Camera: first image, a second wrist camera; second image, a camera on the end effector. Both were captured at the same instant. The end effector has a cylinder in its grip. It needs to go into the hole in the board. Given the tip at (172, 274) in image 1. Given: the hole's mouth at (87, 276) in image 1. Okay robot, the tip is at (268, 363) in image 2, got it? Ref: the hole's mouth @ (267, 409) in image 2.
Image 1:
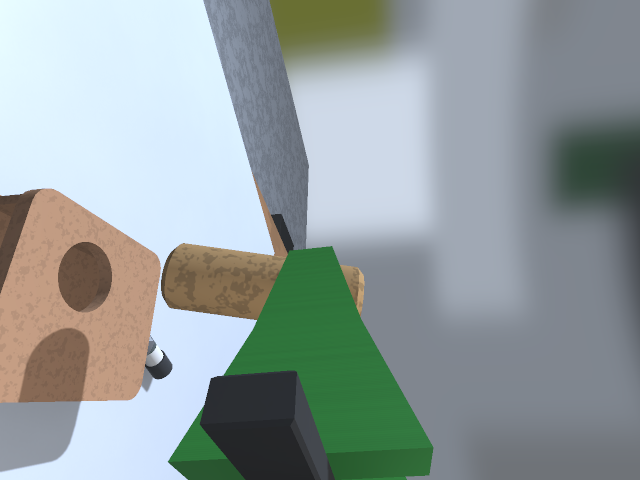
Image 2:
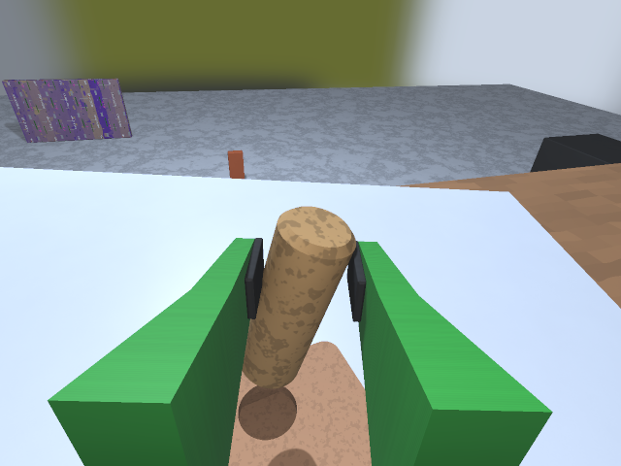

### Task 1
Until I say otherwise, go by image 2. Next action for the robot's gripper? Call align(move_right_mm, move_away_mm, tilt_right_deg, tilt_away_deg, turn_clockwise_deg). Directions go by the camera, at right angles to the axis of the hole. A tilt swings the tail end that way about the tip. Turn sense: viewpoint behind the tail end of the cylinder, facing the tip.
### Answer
align(-1.2, 0.3, -14, 4, 0)
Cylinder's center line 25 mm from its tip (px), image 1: (250, 285)
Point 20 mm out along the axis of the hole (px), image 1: (144, 273)
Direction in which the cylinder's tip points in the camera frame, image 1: [-0.99, -0.14, -0.01]
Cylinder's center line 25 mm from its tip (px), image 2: (286, 316)
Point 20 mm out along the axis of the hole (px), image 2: (266, 378)
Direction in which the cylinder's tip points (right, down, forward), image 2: [-0.28, 0.78, 0.56]
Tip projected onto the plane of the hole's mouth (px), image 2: (270, 410)
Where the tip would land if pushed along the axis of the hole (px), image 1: (89, 279)
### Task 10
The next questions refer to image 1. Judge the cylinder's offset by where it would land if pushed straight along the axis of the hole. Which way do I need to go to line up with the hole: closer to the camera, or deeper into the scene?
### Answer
Closer to the camera.
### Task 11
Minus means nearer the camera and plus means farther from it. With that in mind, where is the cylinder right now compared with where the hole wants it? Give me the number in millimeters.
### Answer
+0.8 mm
